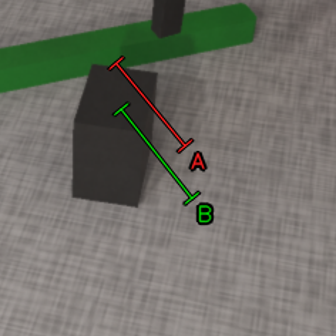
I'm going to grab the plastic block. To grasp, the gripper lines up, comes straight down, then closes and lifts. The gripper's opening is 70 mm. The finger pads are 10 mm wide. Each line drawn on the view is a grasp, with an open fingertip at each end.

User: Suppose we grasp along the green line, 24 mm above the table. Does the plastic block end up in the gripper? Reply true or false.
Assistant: false
